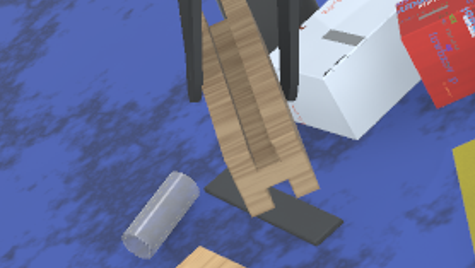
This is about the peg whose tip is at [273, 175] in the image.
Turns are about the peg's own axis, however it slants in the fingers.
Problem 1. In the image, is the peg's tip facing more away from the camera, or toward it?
toward
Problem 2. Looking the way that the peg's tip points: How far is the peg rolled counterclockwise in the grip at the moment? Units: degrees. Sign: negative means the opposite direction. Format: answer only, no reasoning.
-26
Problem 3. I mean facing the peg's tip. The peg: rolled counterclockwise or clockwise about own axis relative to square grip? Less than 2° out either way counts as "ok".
counterclockwise
